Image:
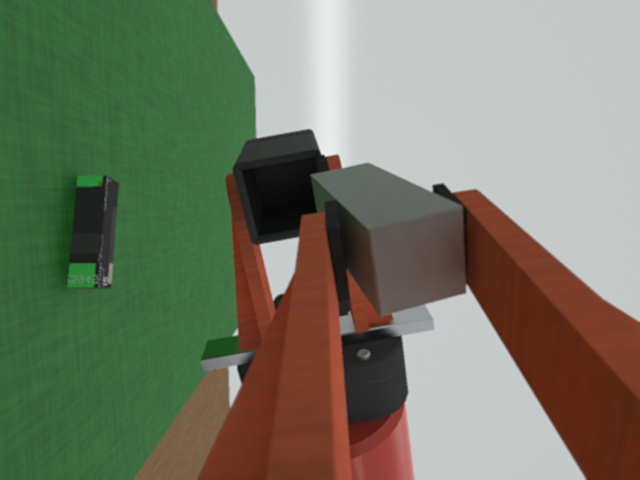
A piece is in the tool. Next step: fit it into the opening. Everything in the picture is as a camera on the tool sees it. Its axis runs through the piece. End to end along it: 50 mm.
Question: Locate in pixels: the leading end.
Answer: (343, 197)

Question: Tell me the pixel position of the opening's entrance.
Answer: (284, 199)

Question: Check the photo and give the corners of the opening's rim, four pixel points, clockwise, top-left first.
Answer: (241, 170), (313, 157), (325, 225), (257, 237)

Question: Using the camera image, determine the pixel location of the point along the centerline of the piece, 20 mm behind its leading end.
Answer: (366, 216)

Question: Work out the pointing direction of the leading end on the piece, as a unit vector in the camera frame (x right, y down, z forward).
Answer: [-0.20, -0.32, 0.93]

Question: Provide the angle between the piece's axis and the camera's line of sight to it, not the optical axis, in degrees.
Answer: 20

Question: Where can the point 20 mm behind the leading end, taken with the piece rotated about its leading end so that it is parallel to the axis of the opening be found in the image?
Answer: (354, 223)

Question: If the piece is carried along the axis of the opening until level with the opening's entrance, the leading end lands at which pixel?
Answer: (339, 185)

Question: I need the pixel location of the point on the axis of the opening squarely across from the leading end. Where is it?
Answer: (284, 211)

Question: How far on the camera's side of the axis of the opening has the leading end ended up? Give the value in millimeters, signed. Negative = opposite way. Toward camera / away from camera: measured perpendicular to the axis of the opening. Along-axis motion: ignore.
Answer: 1.1

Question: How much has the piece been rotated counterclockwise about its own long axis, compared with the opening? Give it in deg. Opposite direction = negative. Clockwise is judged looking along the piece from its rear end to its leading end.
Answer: 0

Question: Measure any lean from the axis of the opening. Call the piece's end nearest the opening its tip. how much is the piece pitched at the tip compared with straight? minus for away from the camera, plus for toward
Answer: -3°

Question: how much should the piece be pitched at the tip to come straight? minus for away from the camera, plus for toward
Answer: +3°

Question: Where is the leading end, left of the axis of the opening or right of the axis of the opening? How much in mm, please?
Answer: 17.0 mm right

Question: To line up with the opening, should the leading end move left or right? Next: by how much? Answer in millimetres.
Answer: 17.0 mm left

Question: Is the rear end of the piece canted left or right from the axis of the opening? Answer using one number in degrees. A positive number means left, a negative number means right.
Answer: -8

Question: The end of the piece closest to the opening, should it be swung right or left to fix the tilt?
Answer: It should be swung right.

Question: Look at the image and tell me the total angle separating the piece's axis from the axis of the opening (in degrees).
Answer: 9
